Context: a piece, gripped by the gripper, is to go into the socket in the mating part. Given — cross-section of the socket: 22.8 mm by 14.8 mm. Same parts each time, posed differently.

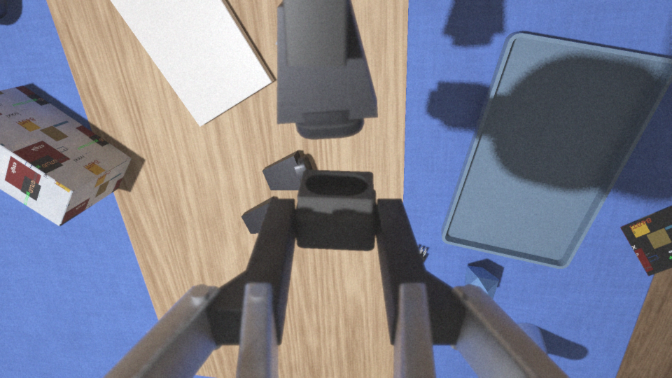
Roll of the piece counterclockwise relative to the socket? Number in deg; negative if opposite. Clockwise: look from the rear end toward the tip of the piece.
0
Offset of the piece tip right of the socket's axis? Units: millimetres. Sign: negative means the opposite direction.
-2
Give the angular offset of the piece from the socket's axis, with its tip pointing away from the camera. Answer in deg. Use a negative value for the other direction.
2
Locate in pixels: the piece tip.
[330, 128]
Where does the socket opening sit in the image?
[336, 183]
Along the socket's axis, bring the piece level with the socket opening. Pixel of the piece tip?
[331, 184]

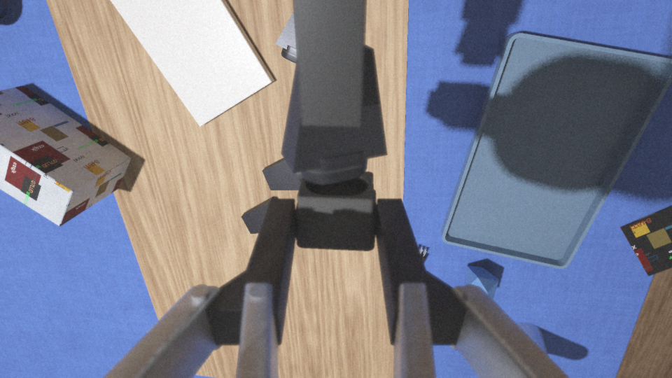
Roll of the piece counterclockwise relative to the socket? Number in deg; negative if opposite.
27
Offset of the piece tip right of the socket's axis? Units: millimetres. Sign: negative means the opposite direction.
-1
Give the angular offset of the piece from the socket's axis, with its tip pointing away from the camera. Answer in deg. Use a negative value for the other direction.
-1
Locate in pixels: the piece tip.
[333, 170]
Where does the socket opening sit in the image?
[336, 183]
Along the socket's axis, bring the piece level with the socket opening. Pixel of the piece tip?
[334, 199]
